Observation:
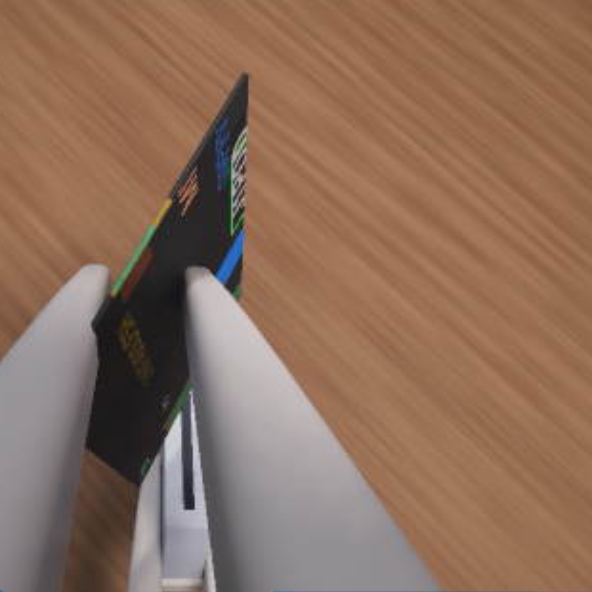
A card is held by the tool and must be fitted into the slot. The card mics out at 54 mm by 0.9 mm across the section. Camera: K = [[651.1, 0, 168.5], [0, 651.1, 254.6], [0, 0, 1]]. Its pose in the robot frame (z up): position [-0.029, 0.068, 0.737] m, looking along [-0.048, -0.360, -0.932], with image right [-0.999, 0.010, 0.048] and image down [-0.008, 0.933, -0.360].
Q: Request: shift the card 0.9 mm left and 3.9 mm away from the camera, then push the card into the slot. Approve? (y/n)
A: No. Swing the card's rear end 5° right and 20° away from the camera, pivoting on its tip. Twist it 30° counterclockwise, as seen from its rear end. Then make that move, and slide it straight in.
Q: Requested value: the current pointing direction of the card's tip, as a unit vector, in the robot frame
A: [-0.13, 0.07, -0.99]
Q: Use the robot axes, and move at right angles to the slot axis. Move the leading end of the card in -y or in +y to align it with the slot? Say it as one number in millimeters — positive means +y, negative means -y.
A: -3.7
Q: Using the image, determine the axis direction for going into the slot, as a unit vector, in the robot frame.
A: [0.00, 0.39, -0.92]
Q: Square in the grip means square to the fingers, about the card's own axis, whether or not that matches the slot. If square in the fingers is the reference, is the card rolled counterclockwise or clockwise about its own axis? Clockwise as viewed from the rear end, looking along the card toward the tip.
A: clockwise
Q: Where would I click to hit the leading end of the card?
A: [191, 385]
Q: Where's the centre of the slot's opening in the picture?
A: [185, 407]
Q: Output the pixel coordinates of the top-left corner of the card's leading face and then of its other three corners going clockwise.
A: [235, 298], [238, 299], [142, 482], [139, 481]
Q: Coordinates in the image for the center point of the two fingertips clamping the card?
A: [145, 283]
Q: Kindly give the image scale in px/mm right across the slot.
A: 3.7
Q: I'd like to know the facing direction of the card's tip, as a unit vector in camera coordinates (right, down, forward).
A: [0.09, 0.42, 0.90]
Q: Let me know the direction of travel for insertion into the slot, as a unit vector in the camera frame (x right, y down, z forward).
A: [-0.04, 0.69, 0.72]
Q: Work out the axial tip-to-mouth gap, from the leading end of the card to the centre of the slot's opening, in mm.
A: 17.0 mm
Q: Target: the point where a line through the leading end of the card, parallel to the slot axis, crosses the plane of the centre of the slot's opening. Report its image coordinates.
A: [187, 420]
